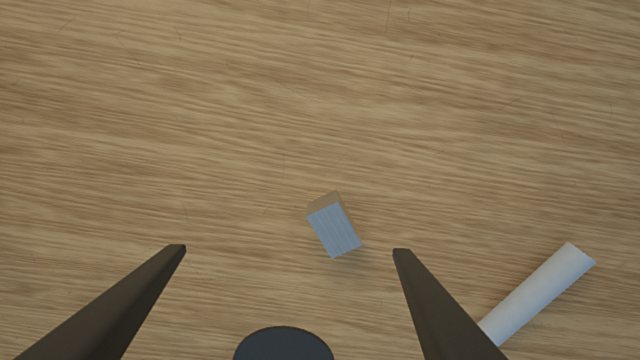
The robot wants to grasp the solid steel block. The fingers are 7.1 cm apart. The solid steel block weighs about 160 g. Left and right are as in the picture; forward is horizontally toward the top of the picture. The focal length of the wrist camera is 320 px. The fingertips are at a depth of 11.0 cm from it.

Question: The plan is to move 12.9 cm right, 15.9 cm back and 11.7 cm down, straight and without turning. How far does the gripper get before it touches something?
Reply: About 21.1 cm

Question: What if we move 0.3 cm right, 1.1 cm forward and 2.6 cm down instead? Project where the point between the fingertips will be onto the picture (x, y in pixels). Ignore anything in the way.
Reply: (302, 192)

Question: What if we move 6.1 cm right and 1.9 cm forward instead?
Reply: (476, 199)
